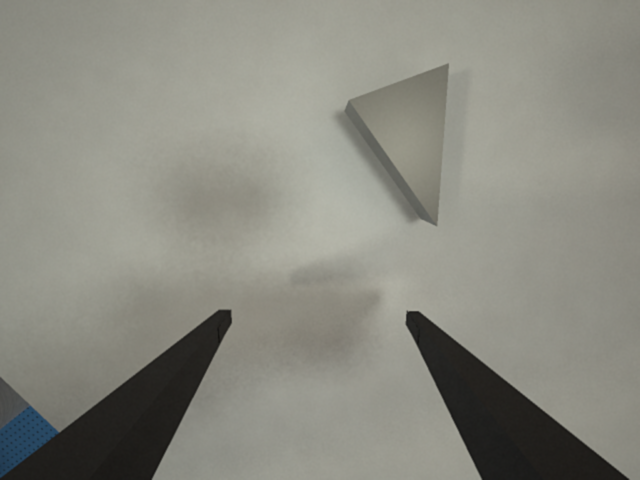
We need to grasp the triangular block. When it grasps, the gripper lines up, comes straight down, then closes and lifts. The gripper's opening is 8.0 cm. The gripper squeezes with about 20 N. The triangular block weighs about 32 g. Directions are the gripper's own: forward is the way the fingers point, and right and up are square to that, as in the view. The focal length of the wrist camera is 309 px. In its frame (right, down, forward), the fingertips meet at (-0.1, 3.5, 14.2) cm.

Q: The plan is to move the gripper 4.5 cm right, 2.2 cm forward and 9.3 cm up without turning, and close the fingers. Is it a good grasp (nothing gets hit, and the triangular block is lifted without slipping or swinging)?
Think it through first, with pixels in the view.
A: Open fingertips: (331, 110) and (503, 111)
Their height above the table: 1.4 cm
Way in: clear.
The fingers overlap it by 1.1 cm from their tips.
Width at the pads: 4.2 cm
Once gripped, the pads press on it about 15° from head-on.
Weight: about 32 g
Center of mass: (404, 136), 1.4 cm horizontally from the middle of where it's gripped
The pads can hold that.
Answer: Yes
